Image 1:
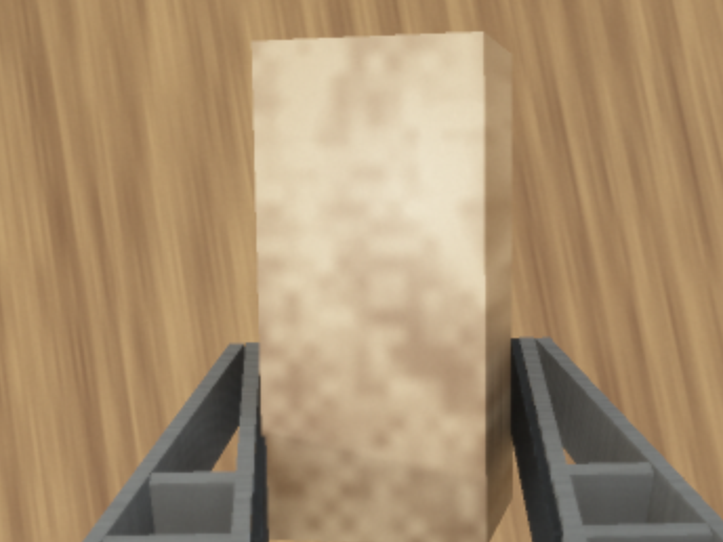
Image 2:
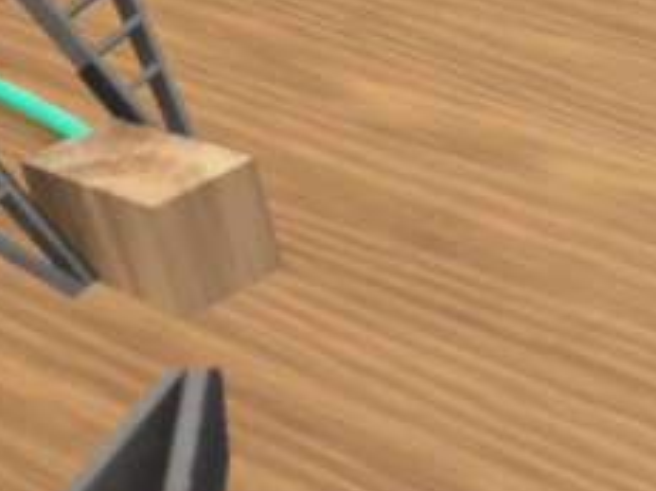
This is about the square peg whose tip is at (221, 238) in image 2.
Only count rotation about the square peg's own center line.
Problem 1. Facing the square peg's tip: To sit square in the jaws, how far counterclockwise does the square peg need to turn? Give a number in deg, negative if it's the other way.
14.1
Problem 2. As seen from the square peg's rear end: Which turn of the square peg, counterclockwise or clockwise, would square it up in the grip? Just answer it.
Clockwise
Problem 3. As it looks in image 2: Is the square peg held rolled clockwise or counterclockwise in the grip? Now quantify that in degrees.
14.1° clockwise
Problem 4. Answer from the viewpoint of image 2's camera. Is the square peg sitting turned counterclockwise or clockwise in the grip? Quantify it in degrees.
14.1° clockwise
